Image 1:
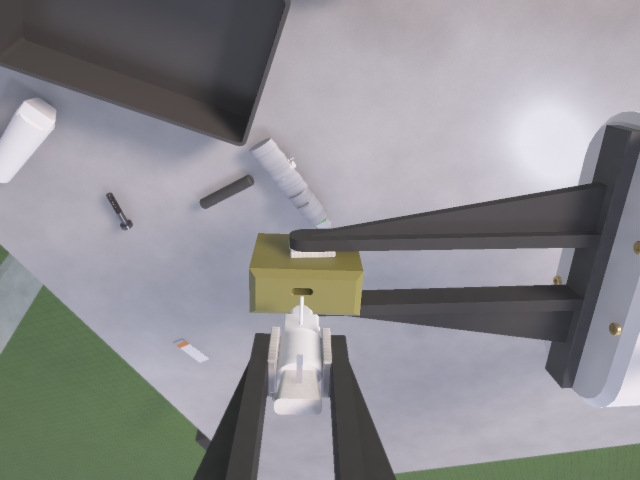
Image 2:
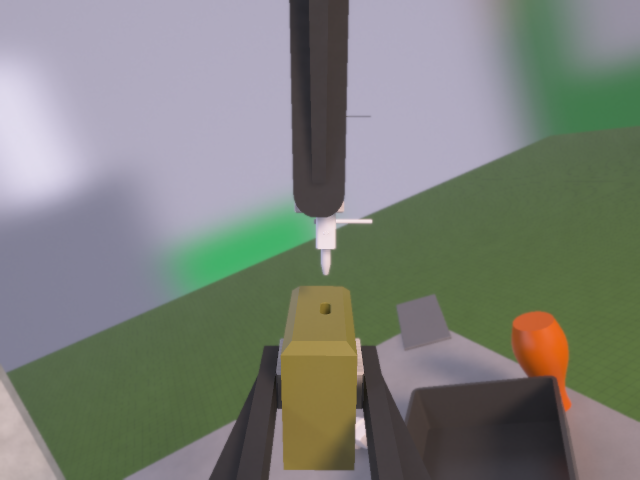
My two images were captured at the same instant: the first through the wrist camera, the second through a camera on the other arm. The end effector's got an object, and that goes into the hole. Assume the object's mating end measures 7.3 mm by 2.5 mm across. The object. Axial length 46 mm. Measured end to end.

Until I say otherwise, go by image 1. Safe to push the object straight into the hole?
Yes. It's lined up and straight, so slide it straight in.
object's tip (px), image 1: (301, 307)
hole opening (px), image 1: (301, 291)
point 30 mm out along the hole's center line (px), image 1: (300, 342)
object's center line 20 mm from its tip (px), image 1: (300, 343)
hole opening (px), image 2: (325, 308)
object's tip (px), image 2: (325, 272)
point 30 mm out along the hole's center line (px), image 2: (326, 199)
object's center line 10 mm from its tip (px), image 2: (325, 236)
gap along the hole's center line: 10.4 mm
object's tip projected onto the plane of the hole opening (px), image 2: (325, 308)
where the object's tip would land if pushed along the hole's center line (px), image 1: (301, 291)
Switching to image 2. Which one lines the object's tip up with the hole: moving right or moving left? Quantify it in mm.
0.0 mm
